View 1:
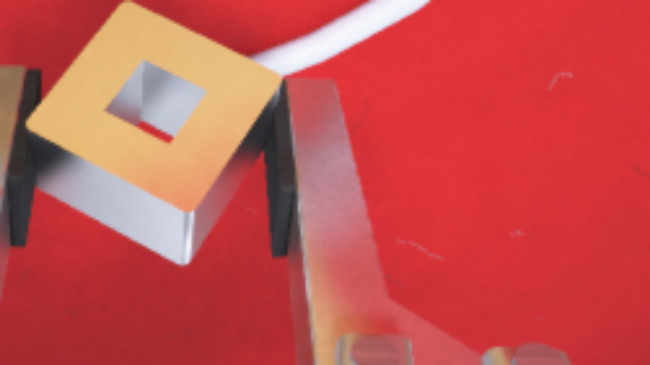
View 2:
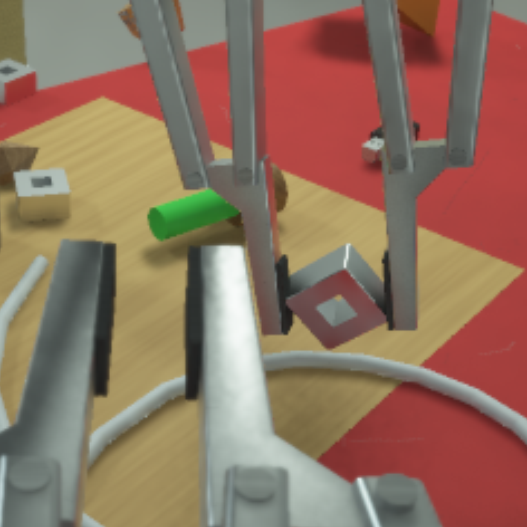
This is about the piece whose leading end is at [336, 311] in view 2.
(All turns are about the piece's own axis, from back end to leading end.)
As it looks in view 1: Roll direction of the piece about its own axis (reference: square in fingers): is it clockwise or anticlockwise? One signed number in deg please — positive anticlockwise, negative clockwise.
-29

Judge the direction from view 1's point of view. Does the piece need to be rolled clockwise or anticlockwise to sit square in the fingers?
Anticlockwise

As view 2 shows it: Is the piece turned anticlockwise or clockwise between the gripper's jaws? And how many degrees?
29 degrees anticlockwise

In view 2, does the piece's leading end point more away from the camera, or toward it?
Toward

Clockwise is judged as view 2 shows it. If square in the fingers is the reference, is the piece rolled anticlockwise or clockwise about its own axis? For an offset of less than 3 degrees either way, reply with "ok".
Anticlockwise
